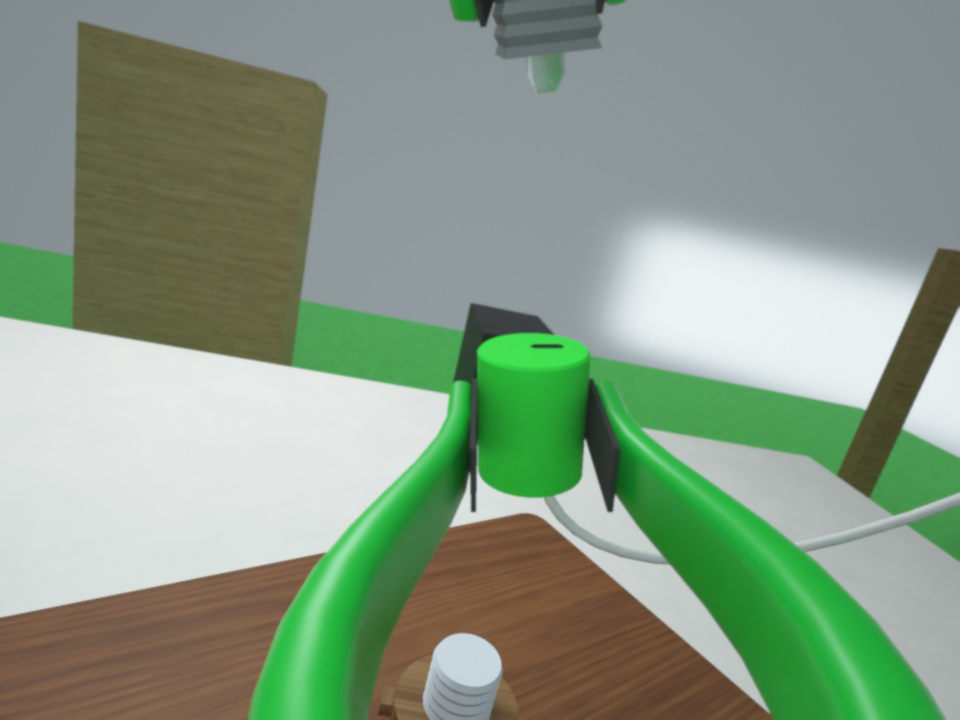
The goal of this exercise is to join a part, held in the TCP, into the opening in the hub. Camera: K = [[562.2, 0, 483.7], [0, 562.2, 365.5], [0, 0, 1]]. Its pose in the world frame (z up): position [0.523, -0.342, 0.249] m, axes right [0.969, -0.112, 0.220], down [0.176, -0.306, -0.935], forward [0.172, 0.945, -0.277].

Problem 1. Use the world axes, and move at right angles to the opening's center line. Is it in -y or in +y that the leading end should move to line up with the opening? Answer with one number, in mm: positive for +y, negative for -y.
0.8
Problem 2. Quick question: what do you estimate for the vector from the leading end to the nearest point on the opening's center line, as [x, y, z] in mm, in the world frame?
[2.7, 0.8, 0.7]
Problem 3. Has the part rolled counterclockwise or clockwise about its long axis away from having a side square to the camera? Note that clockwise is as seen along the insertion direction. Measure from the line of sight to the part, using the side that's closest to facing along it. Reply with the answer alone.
Counterclockwise
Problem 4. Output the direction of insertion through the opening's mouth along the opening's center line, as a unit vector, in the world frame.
[0.23, 0.04, -0.97]
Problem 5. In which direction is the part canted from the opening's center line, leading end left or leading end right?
Right
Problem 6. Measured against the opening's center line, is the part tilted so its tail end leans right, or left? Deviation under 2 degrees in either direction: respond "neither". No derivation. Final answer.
Left
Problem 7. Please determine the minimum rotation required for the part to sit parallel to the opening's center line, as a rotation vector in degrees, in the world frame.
[-11, 7, -2]
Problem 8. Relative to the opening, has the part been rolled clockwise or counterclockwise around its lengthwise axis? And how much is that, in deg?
Counterclockwise, 4 degrees
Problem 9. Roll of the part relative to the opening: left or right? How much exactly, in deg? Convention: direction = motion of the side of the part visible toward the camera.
Right, 4 degrees
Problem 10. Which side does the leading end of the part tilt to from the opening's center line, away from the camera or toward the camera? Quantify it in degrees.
Away, 13 degrees
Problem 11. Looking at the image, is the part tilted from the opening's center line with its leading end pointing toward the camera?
No
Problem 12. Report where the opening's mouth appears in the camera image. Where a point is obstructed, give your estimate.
(547, 346)
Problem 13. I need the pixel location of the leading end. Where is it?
(546, 91)
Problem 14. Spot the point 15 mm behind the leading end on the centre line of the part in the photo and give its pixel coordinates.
(544, 16)
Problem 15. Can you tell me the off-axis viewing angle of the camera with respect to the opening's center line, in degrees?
72 degrees
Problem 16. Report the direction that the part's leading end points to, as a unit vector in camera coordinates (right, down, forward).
[0.10, 0.84, 0.53]
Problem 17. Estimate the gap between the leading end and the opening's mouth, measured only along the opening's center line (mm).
62.9 mm
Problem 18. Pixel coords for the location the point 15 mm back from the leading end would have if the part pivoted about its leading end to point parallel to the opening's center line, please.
(549, 17)
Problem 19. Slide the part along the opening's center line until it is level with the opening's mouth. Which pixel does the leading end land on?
(537, 347)
